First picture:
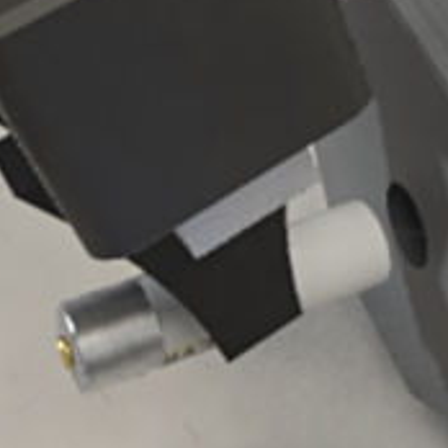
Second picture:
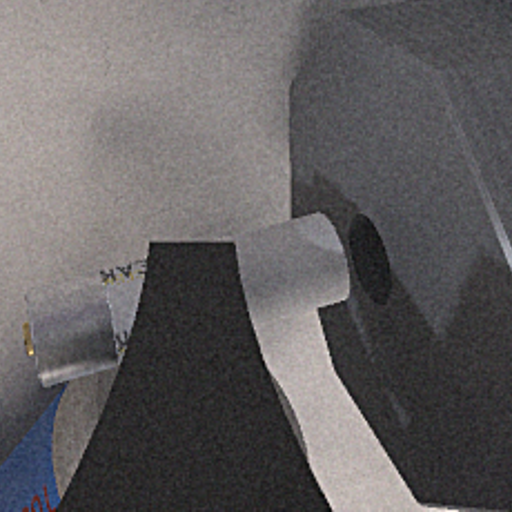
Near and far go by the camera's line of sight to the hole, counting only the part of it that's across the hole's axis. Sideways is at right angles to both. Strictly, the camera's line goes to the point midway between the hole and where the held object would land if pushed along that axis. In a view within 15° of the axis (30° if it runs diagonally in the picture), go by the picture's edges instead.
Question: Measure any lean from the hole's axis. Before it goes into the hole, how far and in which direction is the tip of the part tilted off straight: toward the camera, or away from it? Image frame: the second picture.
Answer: 2.5° toward the camera

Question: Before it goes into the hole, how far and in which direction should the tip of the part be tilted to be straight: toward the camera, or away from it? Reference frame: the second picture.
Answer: 2.5° away from the camera

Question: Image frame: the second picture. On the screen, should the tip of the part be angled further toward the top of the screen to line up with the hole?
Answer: No

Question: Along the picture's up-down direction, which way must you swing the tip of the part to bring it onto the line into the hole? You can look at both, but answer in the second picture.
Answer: Downward

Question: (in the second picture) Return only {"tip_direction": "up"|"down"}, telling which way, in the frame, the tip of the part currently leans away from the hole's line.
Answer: {"tip_direction": "up"}

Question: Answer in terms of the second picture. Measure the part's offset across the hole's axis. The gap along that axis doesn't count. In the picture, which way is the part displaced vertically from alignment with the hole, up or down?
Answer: Up

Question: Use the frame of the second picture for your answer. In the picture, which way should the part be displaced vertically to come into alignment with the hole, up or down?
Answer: Down
